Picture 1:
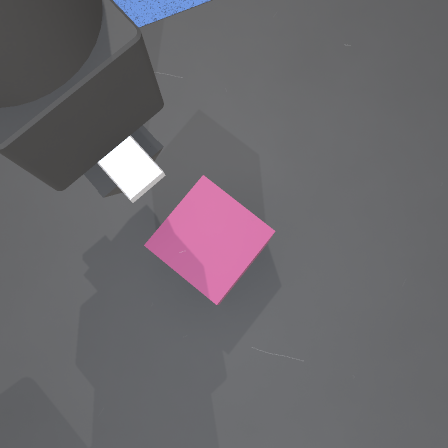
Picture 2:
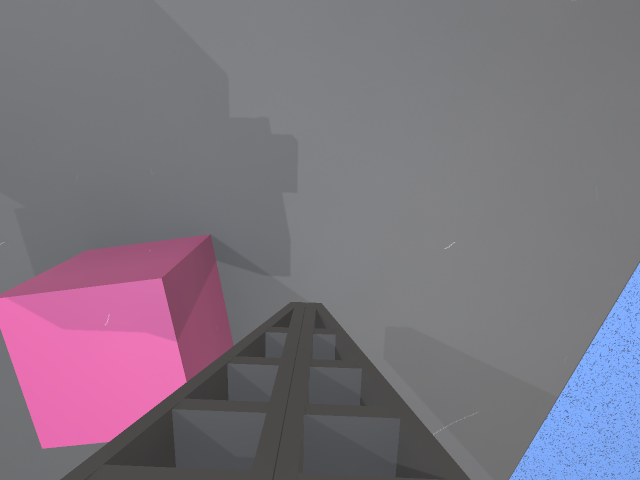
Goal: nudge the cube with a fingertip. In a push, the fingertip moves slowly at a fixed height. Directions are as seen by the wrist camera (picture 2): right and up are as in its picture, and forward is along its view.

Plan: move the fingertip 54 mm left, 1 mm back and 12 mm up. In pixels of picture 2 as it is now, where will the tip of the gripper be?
(133, 286)

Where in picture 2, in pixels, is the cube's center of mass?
(135, 330)

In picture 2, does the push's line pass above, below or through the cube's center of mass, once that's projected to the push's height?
Above it

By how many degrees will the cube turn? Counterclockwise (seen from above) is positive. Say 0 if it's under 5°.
29
